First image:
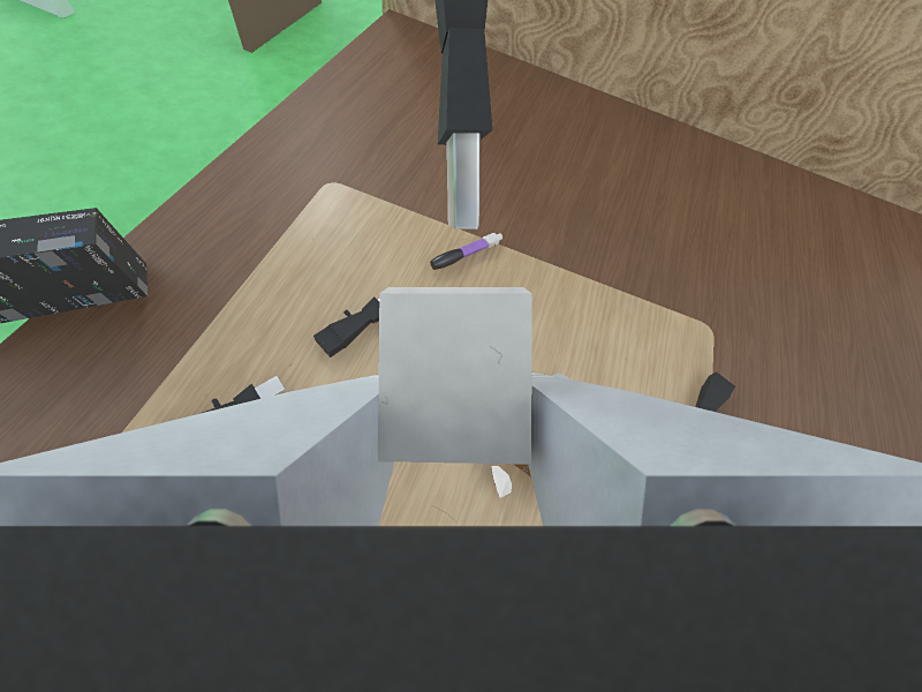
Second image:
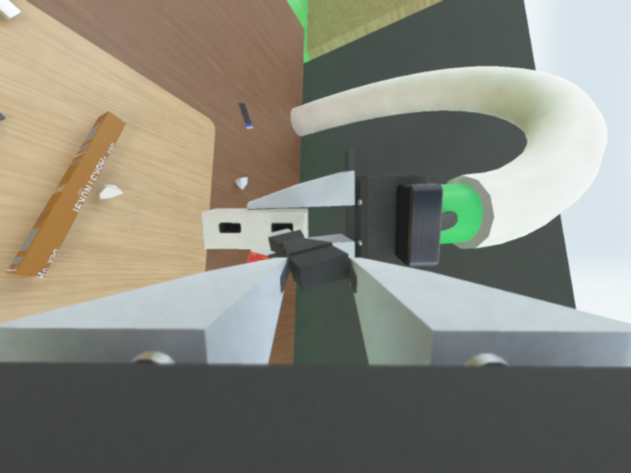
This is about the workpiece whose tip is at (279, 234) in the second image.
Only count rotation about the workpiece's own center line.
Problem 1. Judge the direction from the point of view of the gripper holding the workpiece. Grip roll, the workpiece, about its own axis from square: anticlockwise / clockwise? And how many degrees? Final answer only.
10° anticlockwise
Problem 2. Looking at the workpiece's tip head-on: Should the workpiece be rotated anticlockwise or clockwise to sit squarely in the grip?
anticlockwise
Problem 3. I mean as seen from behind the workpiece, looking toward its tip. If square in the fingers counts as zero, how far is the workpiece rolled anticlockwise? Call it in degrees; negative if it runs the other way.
10
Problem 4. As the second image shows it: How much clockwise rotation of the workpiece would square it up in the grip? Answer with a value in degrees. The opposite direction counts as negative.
10
